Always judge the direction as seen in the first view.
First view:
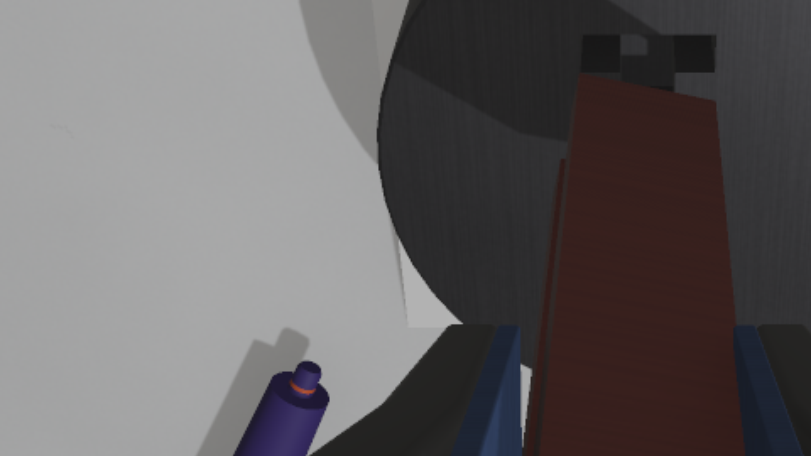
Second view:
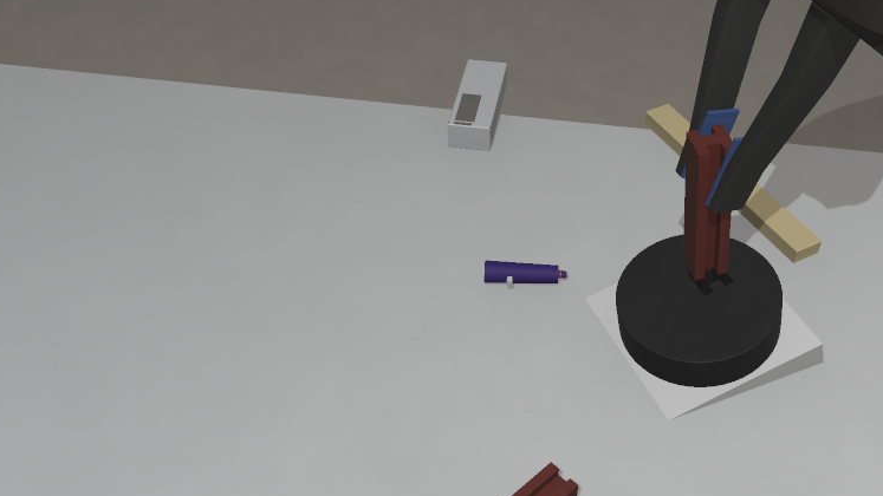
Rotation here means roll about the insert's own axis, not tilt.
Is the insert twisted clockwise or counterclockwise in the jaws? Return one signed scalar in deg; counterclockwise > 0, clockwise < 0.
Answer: -12
